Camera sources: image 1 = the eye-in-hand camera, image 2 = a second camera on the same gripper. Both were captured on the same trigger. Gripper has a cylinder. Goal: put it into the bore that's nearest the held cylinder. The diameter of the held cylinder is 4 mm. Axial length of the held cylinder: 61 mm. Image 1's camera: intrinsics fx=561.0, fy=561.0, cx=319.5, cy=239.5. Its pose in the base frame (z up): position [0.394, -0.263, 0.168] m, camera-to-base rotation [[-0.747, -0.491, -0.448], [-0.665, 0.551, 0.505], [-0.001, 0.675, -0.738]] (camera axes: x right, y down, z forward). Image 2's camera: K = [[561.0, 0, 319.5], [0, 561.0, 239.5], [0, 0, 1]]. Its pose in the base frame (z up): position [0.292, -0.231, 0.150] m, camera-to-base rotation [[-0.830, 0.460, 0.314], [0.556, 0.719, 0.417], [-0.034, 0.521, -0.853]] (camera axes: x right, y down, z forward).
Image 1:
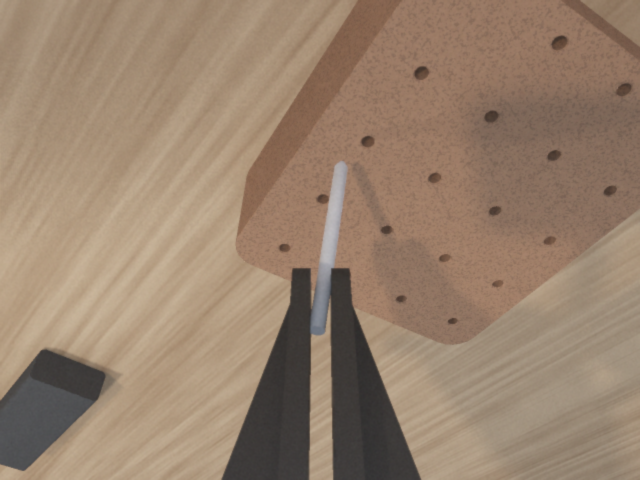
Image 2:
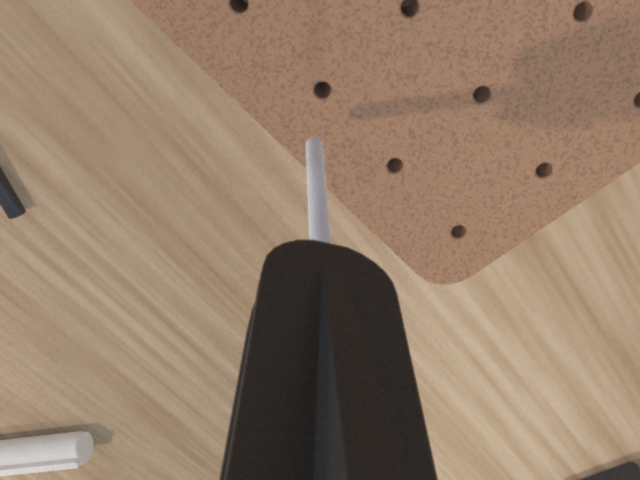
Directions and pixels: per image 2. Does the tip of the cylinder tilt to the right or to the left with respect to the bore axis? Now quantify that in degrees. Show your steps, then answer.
Tip at (314, 139)
30 mm back along its center line: (318, 216)
If it were straight, that would be at (307, 197)
The difference has a component of 13.7 px to the right
At about 5.18 px/mm, that's 13.7 / 5.18 = 2.6 mm
Its rear end leans asin(2.6 / 30) = 5° that way, so its tip points to the left
Answer: left, 5°
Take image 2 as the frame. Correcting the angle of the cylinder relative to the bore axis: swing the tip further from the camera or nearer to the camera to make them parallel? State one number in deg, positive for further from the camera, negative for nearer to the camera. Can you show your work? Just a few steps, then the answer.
If it were straight, the cylinder would be seen about 21° from end-on
It's seen about 30° from end-on
Its rear end leans 30 - 21 = 9° further from the camera, so its tip points nearer to the camera
Answer: 9
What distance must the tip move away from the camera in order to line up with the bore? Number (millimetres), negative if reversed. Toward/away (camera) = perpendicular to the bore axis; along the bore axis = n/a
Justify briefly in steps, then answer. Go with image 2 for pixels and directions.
Image 2: tip at (314, 139), bore at (322, 90)
Image 1: tip at (341, 162), bore at (368, 142)
Let g be the gap along the axis, d the offset away from image 2's camera, and s the offset to the right in image 2
s ≈ -0.8 mm
In image 2 it looks 11.4 mm out along the axis: 0.29 g + 0.96 d + 0.01 s = 11.4
In image 1 it looks 5.2 mm out along the axis: 0.54 g - 0.01 d + 0.84 s = 5.2
Solving: g = 11.0 mm, d = 8.6 mm
Answer: -8.6
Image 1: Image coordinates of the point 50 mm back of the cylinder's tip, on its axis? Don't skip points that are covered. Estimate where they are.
(322, 294)
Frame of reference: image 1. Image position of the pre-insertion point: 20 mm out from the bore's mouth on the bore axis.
(372, 179)
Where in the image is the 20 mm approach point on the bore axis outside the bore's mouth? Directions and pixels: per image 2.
(319, 117)
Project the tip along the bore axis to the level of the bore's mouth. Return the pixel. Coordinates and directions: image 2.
(315, 124)
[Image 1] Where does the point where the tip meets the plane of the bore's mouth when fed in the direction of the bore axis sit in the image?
(340, 143)
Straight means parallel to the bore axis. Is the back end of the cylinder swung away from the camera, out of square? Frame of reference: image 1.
Yes
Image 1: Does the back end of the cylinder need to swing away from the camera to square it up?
No
